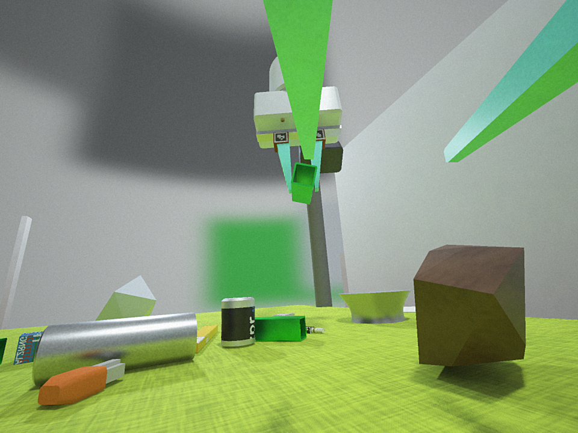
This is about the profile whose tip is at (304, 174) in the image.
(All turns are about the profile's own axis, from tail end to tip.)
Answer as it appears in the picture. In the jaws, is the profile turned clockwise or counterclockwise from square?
clockwise
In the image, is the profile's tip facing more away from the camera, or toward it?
toward
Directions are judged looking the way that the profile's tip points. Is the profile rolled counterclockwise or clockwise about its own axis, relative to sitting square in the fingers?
counterclockwise
